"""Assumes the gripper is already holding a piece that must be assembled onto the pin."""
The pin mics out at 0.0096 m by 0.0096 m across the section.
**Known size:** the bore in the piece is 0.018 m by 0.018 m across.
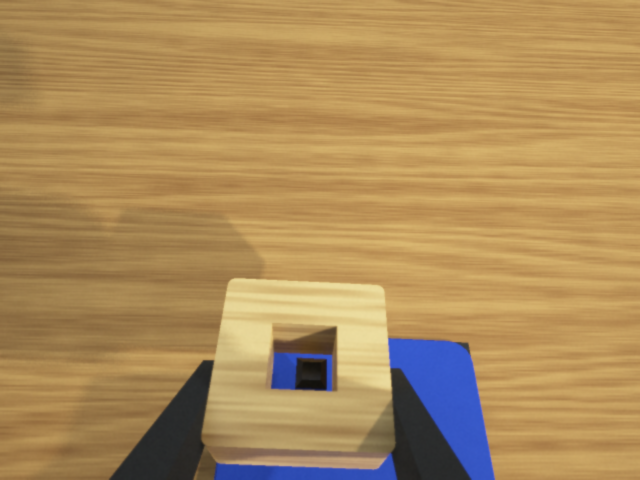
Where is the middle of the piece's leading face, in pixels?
(301, 382)

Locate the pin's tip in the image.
(311, 370)

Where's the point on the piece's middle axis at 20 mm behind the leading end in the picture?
(303, 356)

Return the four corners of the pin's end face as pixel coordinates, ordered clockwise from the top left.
(302, 361), (321, 362), (320, 380), (301, 379)

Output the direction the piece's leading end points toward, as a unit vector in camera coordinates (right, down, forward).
[-0.05, 0.60, 0.80]

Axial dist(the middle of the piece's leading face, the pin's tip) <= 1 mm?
Yes

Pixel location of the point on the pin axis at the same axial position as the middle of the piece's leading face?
(311, 370)

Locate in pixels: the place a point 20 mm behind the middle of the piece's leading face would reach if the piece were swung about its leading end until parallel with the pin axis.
(303, 356)

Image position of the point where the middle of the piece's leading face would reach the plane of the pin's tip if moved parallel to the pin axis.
(301, 382)

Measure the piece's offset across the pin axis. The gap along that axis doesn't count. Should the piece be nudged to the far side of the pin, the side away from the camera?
Yes

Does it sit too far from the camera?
No.

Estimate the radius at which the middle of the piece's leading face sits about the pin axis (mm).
4.8 mm
